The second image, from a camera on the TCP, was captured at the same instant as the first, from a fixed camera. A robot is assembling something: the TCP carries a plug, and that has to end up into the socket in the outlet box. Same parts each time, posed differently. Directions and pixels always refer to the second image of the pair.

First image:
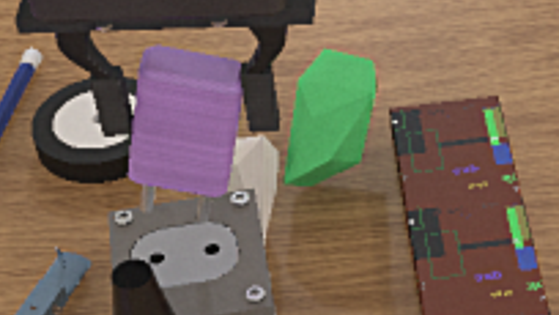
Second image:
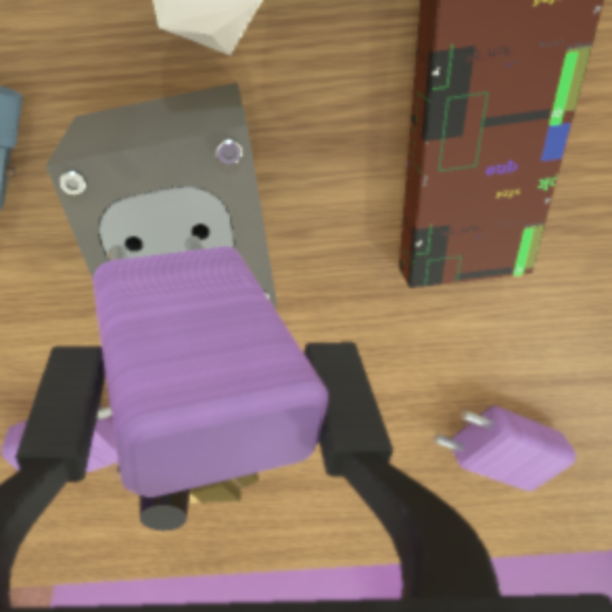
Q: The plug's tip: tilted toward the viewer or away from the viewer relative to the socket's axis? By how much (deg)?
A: 5.2 deg away
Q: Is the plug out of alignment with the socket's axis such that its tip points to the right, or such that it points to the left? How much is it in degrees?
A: 13.9 deg left
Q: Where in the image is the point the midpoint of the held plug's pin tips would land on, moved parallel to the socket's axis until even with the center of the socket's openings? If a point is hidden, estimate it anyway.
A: (158,220)

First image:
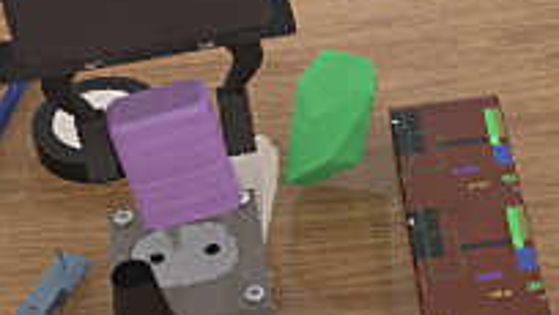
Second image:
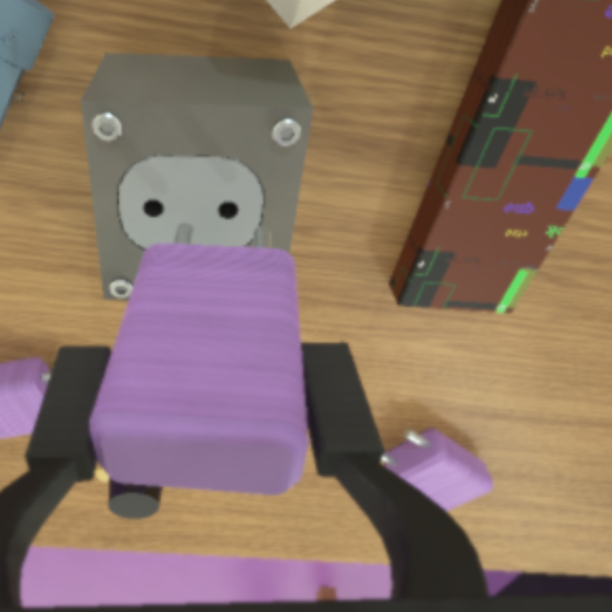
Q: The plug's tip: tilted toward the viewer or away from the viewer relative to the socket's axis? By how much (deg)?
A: 0.1 deg toward
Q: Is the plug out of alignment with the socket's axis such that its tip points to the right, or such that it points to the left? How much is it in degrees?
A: 5.9 deg right
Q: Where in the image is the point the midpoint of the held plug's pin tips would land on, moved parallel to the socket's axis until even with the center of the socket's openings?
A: (222,217)

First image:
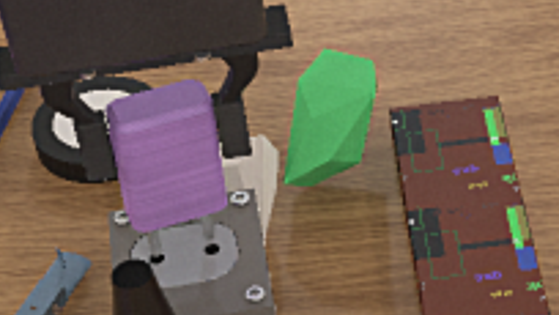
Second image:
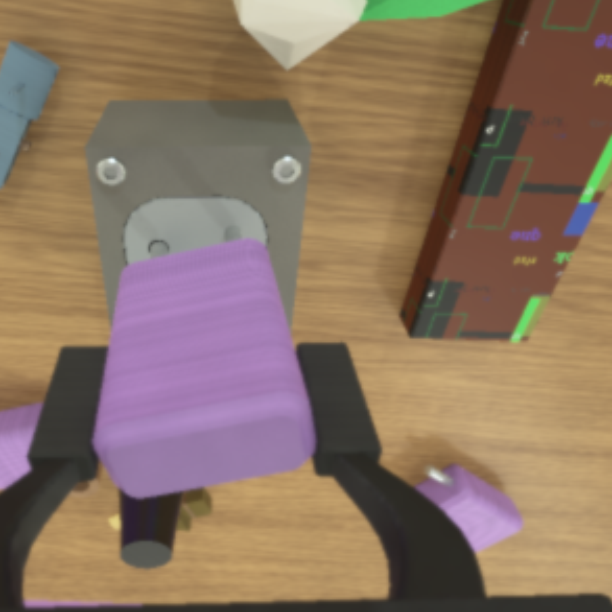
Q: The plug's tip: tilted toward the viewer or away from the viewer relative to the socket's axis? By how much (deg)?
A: 0.2 deg toward
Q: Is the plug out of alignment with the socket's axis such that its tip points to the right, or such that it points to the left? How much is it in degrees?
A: 2.0 deg left
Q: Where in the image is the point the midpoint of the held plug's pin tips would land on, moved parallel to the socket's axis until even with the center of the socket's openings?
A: (195,237)

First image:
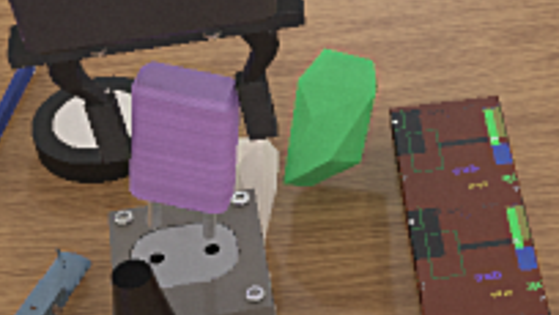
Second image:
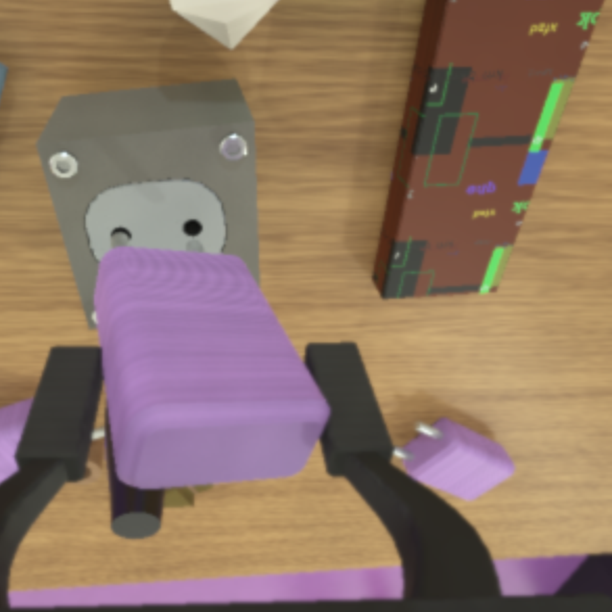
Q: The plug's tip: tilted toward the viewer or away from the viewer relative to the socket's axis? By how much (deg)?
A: 1.9 deg away
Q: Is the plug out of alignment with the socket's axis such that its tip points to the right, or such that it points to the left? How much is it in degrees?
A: 10.8 deg left
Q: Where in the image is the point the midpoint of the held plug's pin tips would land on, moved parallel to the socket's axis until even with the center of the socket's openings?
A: (157,224)
